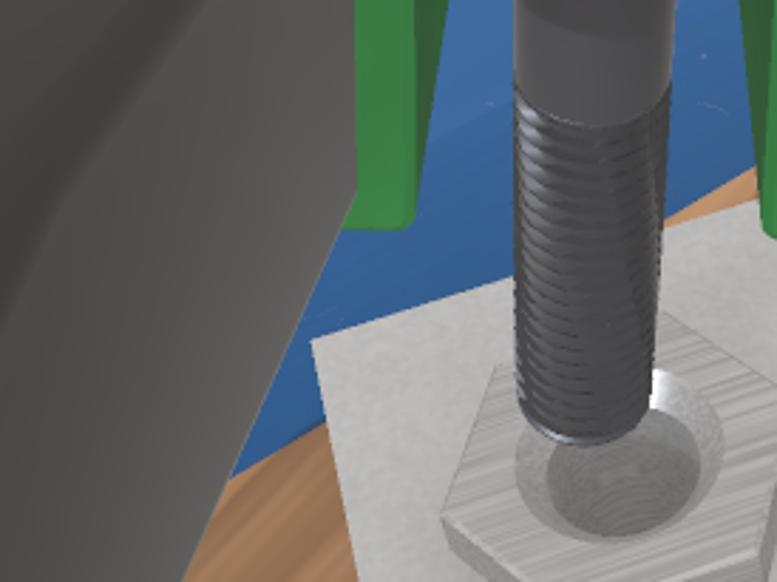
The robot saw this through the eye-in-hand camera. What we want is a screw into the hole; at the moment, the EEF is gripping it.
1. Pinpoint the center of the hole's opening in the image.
[619, 451]
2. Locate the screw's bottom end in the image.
[583, 389]
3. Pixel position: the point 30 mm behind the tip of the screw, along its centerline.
[591, 109]
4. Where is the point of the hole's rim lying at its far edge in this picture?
[604, 391]
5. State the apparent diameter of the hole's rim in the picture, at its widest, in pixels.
158 px
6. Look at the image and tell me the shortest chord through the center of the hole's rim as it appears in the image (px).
127 px
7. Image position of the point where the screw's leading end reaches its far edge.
[572, 333]
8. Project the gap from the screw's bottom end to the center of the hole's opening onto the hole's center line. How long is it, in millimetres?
7 mm
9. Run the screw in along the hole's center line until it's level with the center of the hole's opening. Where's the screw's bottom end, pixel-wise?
[599, 454]
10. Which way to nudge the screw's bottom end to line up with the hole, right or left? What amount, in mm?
Right, 1 mm
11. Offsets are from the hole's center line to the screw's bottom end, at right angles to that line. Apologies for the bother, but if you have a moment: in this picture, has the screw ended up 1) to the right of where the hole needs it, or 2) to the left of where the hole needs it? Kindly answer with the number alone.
2
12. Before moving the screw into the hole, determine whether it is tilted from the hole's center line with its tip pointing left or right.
Left
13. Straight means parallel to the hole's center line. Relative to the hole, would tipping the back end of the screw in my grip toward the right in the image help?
No
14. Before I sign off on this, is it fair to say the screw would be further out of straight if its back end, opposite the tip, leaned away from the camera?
No
